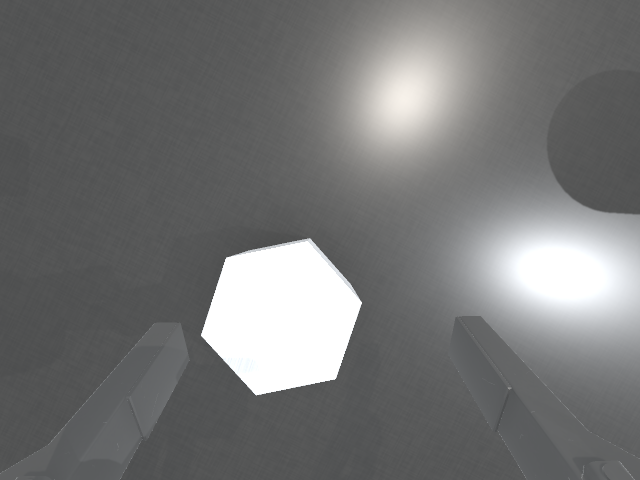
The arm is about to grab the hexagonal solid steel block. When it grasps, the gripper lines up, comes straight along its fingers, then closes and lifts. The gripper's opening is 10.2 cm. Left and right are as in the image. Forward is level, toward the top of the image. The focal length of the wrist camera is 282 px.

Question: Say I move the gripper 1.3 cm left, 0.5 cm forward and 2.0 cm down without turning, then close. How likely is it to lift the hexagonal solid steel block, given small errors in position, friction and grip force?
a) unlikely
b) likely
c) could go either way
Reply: a
